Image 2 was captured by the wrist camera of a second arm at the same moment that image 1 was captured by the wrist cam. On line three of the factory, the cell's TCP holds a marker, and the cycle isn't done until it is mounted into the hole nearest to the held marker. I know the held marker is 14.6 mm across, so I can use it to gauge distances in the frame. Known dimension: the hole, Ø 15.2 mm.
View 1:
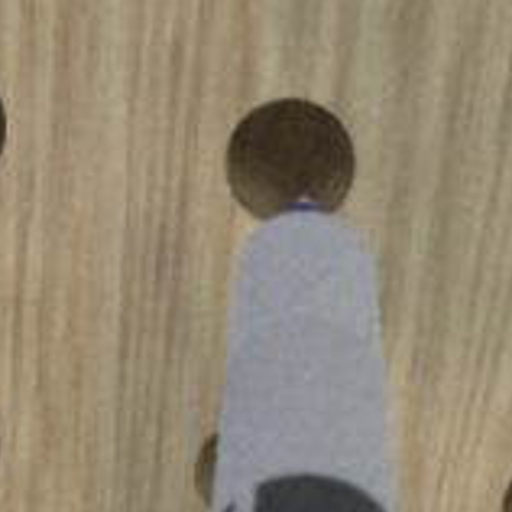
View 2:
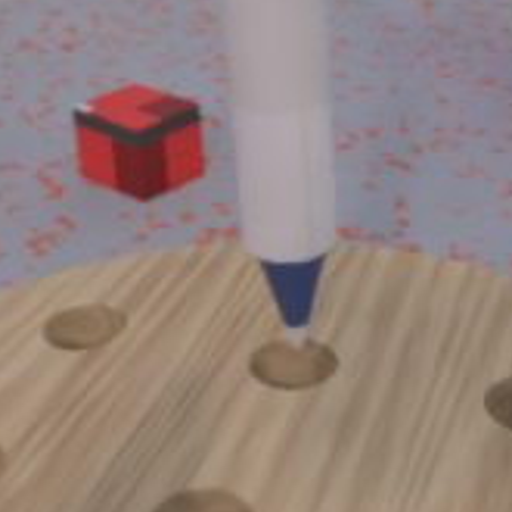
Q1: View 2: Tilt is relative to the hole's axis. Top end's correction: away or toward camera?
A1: away
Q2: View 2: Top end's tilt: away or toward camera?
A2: toward
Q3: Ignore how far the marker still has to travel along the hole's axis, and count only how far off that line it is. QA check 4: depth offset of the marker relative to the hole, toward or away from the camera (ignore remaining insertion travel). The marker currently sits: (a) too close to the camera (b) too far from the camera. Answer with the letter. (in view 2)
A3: a
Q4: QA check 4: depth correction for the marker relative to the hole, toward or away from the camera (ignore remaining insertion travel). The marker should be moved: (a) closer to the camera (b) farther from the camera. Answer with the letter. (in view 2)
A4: b
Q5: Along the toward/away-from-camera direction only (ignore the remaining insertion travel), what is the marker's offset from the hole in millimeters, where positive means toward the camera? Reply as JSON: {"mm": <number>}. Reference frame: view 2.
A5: {"mm": 3.0}
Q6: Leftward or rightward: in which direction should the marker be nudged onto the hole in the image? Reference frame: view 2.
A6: Leftward
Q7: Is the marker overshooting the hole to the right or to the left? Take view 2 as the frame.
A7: right
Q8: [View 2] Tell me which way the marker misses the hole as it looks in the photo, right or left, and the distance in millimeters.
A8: Right, 0.9 millimeters
